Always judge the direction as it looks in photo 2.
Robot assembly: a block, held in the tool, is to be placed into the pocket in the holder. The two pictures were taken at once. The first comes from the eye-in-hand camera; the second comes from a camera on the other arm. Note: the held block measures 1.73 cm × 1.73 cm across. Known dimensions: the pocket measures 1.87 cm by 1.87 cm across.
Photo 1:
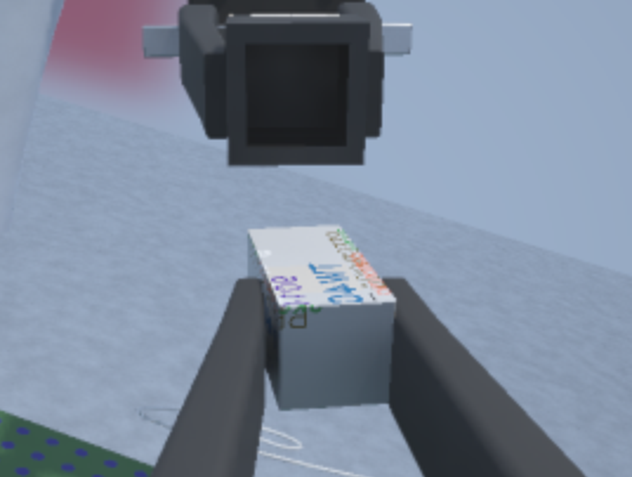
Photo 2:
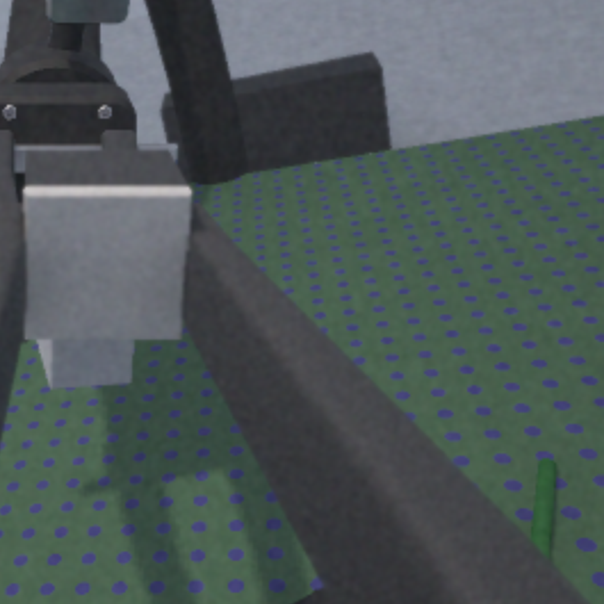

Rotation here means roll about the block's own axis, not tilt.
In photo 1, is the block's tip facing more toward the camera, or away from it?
away
